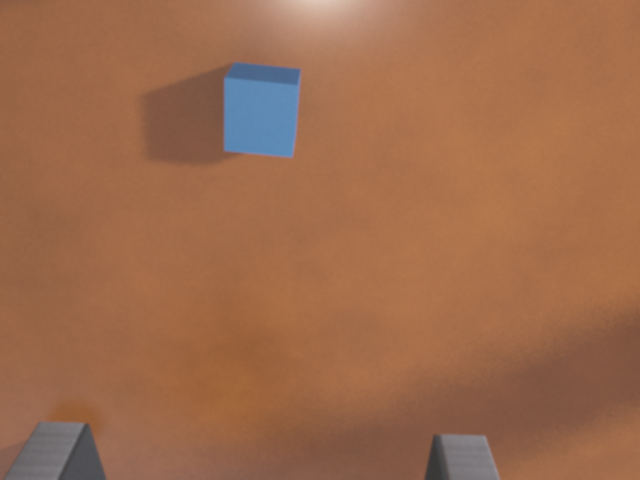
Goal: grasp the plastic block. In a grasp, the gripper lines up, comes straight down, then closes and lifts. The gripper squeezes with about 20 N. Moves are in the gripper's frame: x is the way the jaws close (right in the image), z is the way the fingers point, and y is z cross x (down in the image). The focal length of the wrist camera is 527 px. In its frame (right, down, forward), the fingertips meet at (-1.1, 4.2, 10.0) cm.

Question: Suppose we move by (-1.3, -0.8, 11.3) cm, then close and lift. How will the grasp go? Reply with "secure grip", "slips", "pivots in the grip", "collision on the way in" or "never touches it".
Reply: never touches it
